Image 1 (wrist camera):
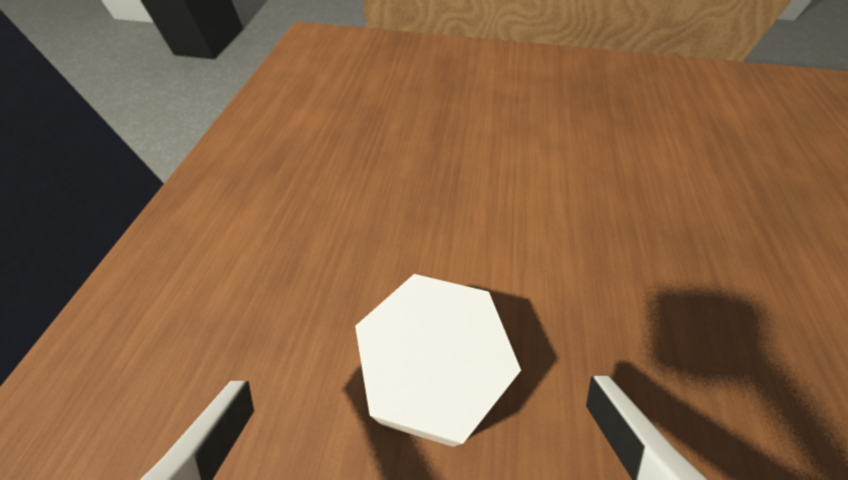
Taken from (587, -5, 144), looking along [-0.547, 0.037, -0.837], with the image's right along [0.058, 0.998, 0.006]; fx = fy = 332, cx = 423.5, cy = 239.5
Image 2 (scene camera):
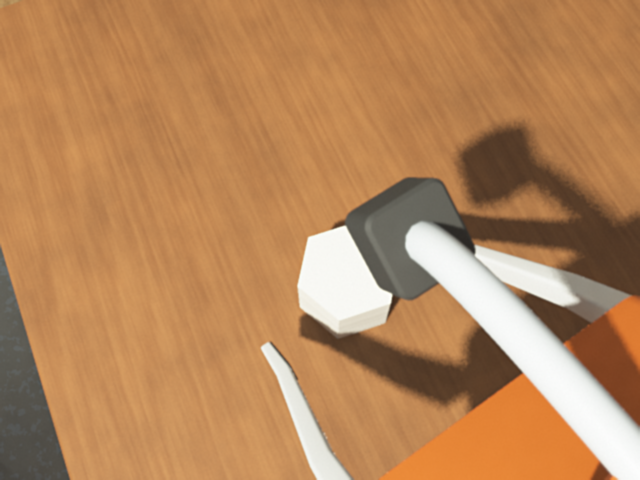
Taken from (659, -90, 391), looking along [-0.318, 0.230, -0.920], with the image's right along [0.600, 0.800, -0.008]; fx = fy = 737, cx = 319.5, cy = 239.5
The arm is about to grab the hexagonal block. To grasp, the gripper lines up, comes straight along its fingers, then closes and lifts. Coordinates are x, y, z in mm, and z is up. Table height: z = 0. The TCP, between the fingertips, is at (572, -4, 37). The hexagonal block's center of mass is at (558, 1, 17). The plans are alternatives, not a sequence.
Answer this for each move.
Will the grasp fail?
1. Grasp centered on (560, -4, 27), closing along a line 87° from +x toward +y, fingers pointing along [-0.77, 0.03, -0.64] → No
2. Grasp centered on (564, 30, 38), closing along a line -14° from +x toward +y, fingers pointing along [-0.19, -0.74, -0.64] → Yes
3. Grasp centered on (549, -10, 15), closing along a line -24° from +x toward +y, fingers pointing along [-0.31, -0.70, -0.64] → No
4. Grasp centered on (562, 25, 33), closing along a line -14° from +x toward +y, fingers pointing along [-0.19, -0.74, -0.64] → Yes
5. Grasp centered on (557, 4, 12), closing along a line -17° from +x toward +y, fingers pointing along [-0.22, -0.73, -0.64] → No
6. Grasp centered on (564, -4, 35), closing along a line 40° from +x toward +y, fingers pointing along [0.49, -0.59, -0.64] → No
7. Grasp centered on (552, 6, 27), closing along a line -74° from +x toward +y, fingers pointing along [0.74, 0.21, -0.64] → No
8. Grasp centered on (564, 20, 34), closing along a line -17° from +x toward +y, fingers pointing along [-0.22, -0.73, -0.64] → Yes
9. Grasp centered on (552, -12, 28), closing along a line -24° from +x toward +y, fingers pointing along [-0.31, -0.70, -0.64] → No
